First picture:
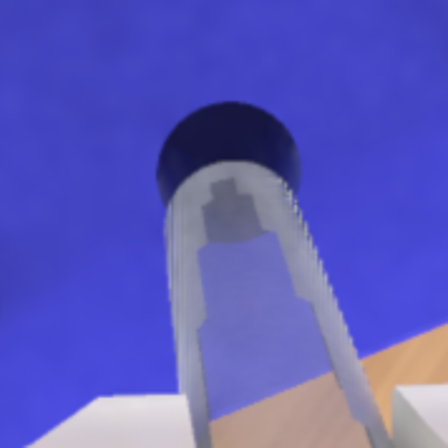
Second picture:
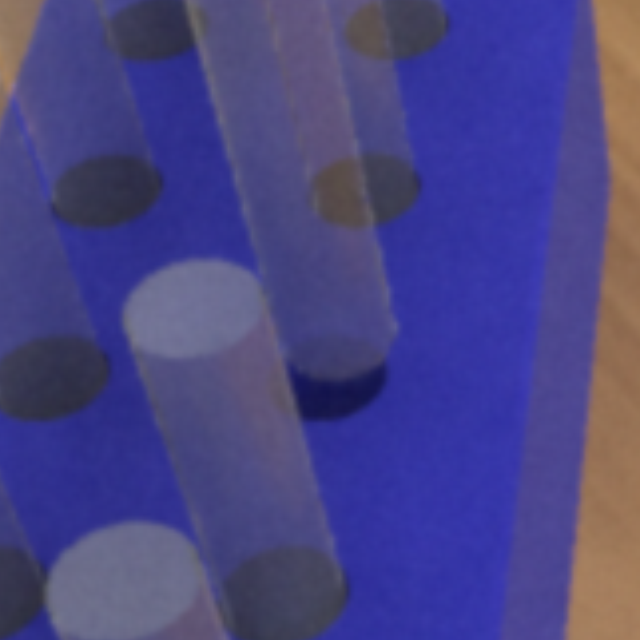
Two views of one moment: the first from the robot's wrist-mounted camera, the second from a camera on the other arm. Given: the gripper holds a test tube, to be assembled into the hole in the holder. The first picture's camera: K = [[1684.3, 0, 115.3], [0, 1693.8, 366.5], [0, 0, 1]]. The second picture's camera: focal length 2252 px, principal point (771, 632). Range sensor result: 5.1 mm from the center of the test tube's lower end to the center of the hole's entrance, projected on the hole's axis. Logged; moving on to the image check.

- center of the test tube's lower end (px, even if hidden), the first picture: (232, 225)
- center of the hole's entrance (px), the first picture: (229, 173)
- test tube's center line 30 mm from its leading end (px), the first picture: (269, 379)
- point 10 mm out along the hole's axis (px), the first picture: (237, 211)
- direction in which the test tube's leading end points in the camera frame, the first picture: [0.00, -0.35, 0.94]
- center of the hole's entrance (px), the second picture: (327, 377)
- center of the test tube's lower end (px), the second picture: (340, 343)
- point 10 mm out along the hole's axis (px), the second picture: (305, 292)
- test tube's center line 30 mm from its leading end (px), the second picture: (268, 48)
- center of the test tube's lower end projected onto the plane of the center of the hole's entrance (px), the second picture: (350, 385)
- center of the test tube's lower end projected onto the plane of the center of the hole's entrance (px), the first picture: (228, 205)
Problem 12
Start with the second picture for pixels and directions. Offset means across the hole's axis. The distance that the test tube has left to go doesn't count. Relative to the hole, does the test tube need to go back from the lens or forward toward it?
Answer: Back from the lens, 1.6 mm.
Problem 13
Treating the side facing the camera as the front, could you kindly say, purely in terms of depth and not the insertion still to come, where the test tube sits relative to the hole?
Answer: In front of it
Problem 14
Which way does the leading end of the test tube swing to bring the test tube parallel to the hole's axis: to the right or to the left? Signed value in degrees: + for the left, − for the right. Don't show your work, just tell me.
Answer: 0
